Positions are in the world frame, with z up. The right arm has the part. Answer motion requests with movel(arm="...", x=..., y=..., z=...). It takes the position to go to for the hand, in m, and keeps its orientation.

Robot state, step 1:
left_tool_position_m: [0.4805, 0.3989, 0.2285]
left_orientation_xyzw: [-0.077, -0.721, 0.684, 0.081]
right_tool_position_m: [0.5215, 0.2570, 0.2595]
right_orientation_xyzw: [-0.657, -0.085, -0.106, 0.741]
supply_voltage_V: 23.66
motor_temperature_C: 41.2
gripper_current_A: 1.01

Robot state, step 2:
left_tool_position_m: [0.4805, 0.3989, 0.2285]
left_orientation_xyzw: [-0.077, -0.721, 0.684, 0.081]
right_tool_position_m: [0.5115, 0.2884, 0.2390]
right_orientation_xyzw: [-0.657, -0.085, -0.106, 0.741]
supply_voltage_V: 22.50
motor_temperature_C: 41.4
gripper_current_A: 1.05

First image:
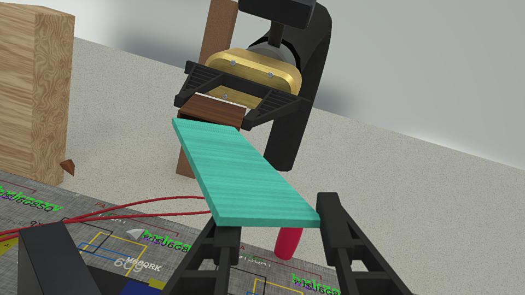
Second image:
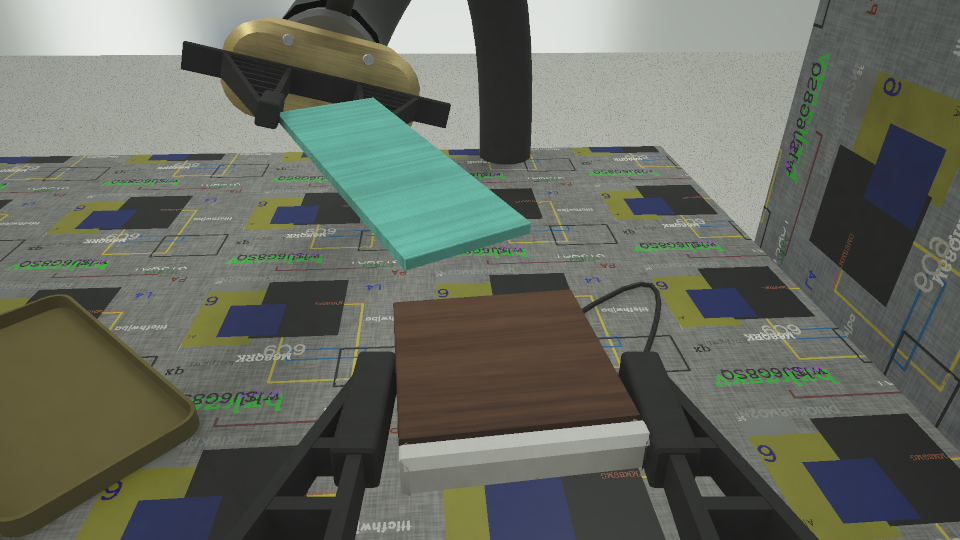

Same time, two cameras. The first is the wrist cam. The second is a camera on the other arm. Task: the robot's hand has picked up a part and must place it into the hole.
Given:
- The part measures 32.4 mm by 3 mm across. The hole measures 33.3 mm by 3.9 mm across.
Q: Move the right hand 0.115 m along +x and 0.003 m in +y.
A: movel(arm="right", x=0.6265, y=0.2914, z=0.2390)
